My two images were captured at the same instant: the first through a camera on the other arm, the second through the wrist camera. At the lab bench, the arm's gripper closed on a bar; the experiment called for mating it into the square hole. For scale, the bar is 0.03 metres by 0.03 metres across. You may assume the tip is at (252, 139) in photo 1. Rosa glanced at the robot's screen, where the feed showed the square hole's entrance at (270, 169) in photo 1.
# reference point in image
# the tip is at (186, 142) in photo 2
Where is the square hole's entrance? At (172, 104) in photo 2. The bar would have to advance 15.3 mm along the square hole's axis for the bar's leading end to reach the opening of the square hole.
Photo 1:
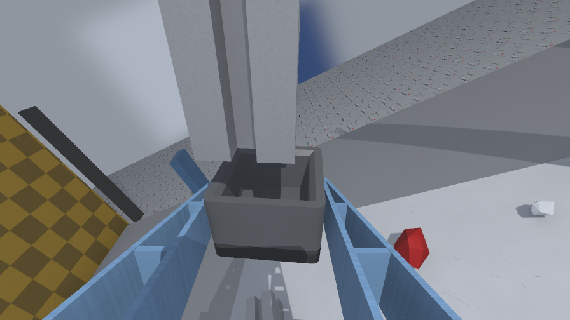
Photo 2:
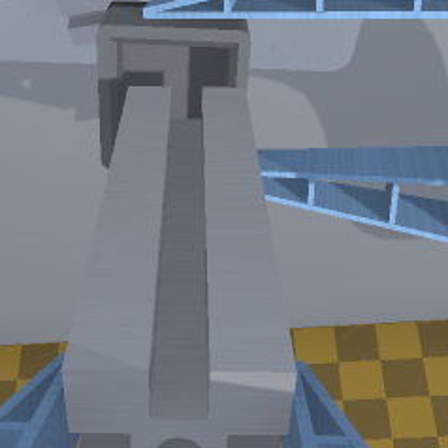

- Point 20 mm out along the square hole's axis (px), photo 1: (268, 122)
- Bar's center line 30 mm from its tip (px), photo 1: (245, 44)
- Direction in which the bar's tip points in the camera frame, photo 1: [0.01, 0.84, 0.54]
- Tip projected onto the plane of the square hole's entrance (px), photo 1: (255, 175)
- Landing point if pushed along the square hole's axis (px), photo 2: (187, 121)
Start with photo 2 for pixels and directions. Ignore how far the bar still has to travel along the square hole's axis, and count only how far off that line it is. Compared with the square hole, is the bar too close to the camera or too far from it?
Too far
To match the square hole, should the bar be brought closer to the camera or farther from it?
Closer
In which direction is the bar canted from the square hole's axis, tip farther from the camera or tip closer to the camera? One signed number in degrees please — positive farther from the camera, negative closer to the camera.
+1
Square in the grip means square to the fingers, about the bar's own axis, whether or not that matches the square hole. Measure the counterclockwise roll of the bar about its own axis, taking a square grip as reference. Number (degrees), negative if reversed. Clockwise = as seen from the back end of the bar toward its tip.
0
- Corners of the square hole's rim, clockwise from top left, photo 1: (241, 149), (309, 151), (309, 196), (219, 192)
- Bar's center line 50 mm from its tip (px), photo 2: (184, 232)
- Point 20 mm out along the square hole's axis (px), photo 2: (169, 130)
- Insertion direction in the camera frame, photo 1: [0.02, 0.85, 0.53]
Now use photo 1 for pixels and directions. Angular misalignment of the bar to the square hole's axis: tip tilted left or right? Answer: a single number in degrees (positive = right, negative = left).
0
